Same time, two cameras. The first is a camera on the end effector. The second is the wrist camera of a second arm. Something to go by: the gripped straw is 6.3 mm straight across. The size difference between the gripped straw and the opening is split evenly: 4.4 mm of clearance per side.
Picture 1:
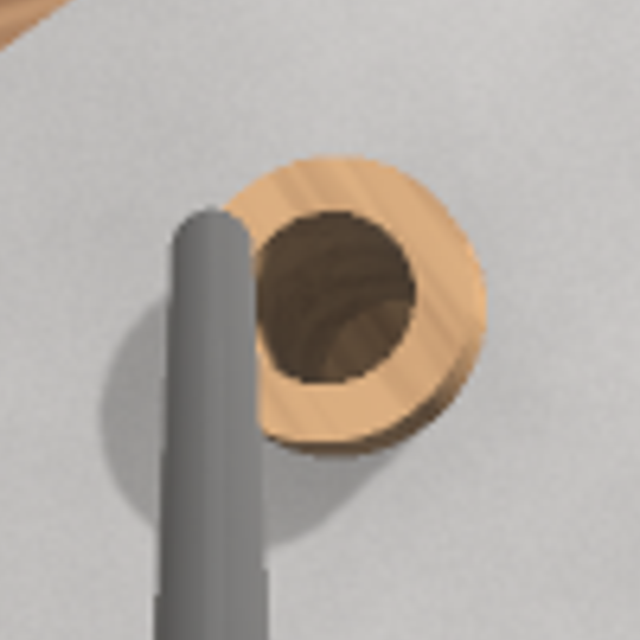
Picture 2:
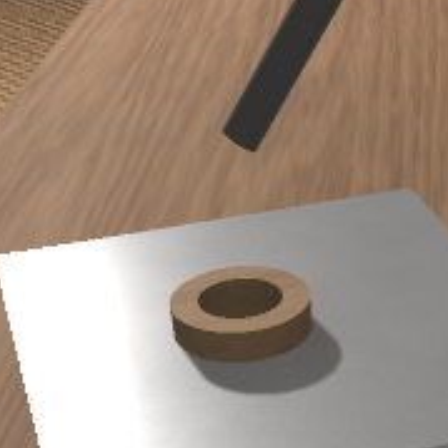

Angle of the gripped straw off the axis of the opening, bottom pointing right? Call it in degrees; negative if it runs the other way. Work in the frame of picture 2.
-35
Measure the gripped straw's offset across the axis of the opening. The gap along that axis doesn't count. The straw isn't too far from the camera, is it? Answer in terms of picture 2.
No, it isn't.
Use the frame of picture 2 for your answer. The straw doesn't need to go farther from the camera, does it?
Yes, it does.
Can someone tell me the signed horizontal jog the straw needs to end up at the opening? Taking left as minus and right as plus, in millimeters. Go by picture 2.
-2.6 mm
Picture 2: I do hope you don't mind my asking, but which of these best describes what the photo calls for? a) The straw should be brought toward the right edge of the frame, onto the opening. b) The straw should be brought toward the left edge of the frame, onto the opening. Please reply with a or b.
b
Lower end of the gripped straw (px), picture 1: (211, 248)
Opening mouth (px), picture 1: (327, 297)
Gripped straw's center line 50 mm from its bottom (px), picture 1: (211, 466)
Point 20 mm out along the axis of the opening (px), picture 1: (268, 234)
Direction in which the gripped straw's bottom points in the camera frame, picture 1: [0.00, -0.26, 0.97]
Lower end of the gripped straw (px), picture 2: (239, 139)
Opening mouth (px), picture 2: (240, 297)
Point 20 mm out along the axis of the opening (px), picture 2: (228, 189)
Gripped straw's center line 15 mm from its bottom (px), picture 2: (286, 55)
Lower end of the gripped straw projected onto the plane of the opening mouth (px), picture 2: (256, 305)
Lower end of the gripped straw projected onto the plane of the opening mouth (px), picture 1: (303, 340)
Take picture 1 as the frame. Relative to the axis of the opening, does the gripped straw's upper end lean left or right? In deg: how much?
Right, 13 degrees
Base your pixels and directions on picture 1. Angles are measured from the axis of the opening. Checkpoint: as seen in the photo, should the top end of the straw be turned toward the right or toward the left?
left
